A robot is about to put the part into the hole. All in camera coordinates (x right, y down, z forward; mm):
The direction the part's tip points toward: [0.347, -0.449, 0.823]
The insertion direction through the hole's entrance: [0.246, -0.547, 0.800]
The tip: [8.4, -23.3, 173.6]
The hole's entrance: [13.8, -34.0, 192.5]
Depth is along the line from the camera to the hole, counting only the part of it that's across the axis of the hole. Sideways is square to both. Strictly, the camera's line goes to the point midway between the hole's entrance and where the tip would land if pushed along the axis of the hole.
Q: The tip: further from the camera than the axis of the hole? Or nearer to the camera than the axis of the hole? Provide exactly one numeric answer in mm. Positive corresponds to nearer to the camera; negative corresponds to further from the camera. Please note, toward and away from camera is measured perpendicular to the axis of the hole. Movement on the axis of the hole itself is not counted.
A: 1.7
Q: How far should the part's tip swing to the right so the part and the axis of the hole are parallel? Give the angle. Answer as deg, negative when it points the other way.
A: -8
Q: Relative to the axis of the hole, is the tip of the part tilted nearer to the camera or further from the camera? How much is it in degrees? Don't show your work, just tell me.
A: 3 degrees further
